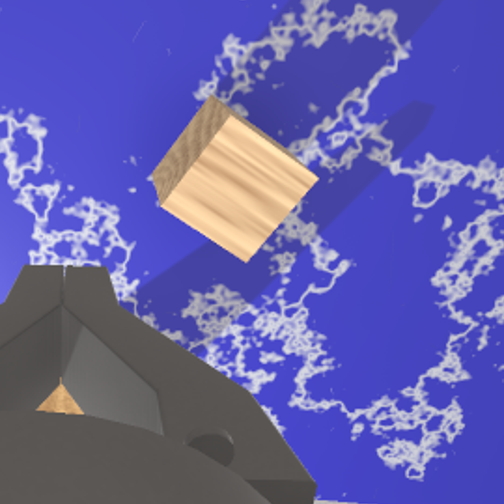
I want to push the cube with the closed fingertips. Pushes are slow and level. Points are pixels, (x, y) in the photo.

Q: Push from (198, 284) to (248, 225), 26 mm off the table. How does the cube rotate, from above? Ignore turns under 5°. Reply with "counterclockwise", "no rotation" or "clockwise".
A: counterclockwise
